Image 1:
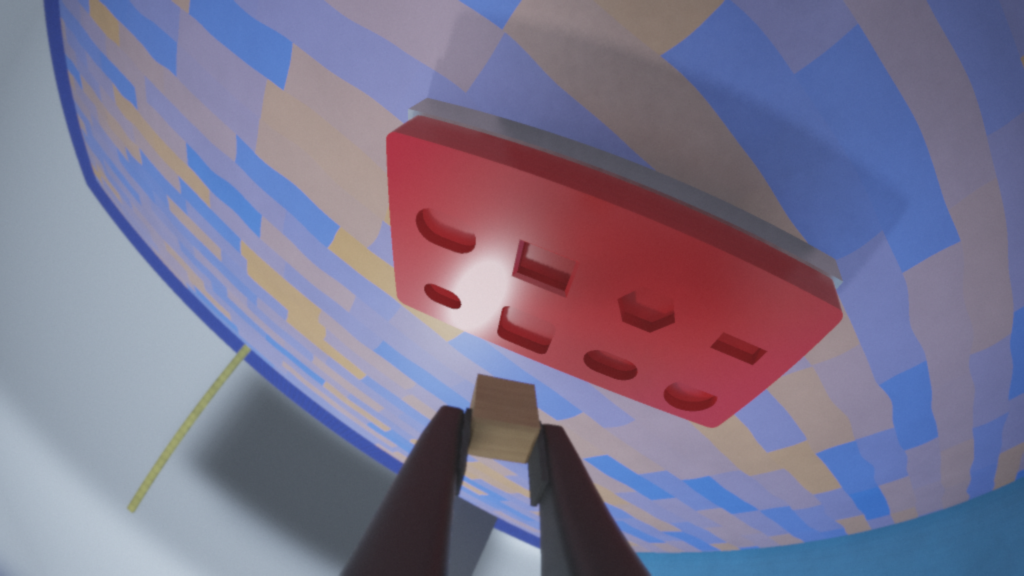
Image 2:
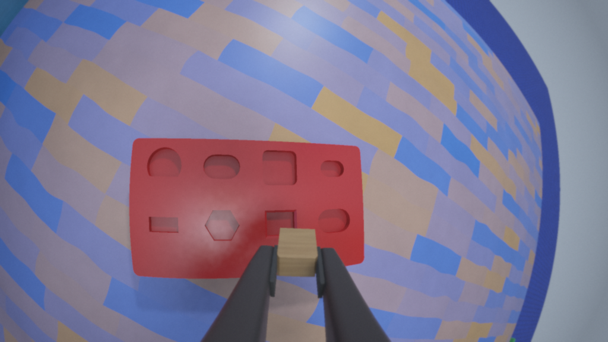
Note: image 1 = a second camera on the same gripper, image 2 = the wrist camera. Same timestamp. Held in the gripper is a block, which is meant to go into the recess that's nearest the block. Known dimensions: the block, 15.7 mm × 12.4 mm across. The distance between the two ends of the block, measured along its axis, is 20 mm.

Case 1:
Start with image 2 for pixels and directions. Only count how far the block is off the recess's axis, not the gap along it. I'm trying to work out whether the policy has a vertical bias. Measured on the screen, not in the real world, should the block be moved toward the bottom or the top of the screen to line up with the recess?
Top
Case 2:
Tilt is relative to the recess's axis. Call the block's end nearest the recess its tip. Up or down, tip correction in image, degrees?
Down 29°
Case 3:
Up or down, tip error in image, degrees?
Up 29°
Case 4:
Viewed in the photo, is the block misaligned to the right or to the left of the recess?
Left
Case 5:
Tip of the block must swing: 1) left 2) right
1
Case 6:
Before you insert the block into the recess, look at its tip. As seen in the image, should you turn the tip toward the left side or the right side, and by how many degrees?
The left side, 15 degrees
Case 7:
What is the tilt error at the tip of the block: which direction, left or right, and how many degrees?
Right, 15°
